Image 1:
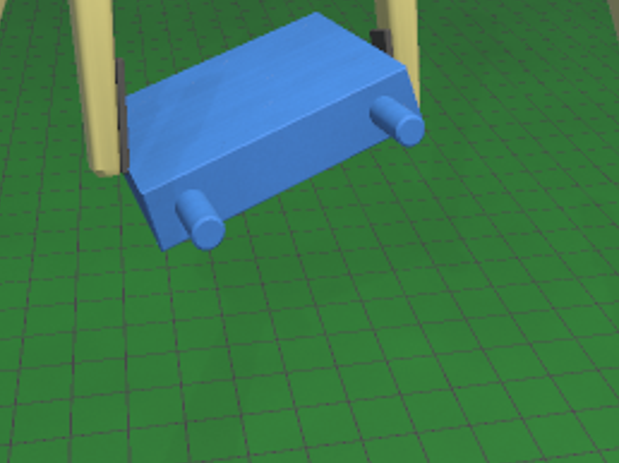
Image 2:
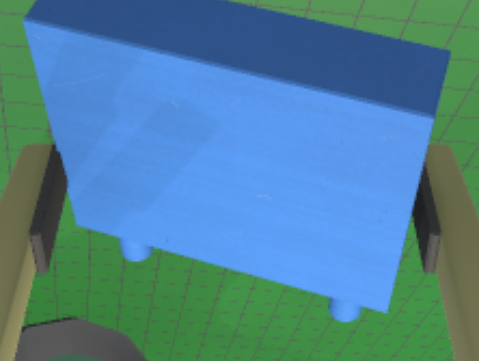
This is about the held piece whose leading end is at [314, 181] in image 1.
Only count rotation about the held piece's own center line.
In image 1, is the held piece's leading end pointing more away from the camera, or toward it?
Toward

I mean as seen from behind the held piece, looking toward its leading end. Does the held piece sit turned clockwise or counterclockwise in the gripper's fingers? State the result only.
Clockwise

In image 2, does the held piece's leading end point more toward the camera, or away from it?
Away

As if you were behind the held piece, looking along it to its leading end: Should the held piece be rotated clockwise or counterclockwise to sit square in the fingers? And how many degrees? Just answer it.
18 degrees counterclockwise

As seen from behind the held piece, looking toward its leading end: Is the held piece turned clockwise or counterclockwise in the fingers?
Clockwise
